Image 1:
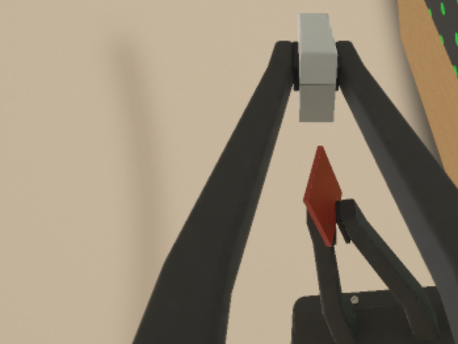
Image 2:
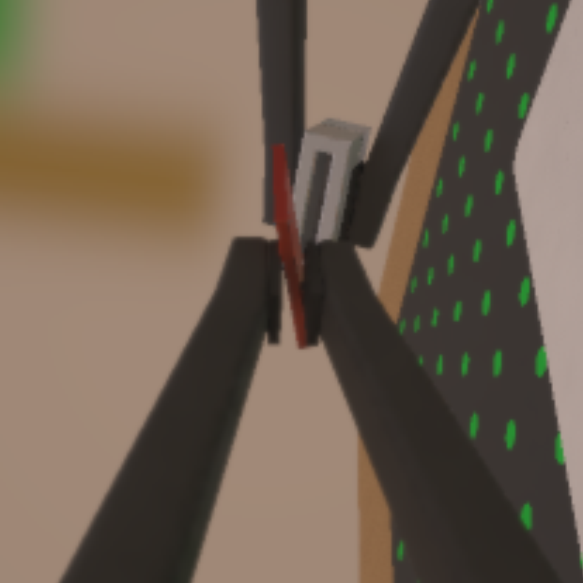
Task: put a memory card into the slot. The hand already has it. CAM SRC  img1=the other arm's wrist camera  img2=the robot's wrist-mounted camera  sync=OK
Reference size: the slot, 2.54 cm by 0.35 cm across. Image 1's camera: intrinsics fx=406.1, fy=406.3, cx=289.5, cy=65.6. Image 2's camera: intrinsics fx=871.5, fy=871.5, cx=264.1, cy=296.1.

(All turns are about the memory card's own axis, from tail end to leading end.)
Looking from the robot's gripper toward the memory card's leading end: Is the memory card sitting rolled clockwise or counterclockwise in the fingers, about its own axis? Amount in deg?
Counterclockwise, 12.5°

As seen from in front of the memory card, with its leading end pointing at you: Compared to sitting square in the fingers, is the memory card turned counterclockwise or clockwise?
Clockwise

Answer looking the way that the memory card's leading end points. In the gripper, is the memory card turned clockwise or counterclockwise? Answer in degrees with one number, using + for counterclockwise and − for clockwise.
+12.5

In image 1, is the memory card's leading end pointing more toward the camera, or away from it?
Toward
